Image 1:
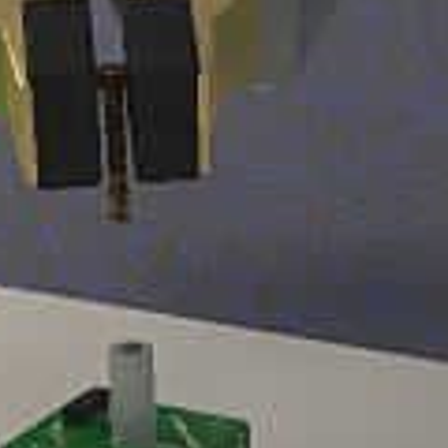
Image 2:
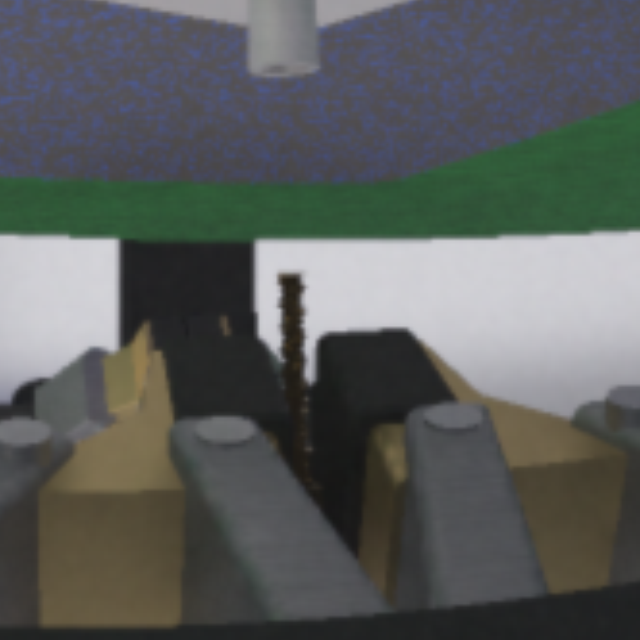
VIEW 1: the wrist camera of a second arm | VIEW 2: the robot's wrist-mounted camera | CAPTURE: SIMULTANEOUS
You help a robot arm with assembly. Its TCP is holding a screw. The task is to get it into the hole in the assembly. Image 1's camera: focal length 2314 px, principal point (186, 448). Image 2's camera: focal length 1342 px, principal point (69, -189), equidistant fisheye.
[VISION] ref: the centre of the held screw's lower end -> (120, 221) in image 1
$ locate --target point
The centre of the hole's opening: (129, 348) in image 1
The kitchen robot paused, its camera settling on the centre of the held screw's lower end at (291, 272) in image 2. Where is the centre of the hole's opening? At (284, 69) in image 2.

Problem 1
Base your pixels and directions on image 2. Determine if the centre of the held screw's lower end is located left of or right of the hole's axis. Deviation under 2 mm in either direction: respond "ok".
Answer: ok
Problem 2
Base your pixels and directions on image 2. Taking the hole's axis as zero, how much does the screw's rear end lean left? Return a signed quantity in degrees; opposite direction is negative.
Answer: 0
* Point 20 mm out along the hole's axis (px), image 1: (122, 218)
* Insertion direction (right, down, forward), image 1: [0.04, 0.91, 0.42]
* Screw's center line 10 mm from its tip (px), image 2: (293, 379)
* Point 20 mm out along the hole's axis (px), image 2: (292, 279)
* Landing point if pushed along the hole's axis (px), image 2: (283, 68)
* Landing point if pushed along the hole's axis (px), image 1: (128, 347)
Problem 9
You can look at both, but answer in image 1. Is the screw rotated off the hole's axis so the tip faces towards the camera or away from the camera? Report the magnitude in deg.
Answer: 0°
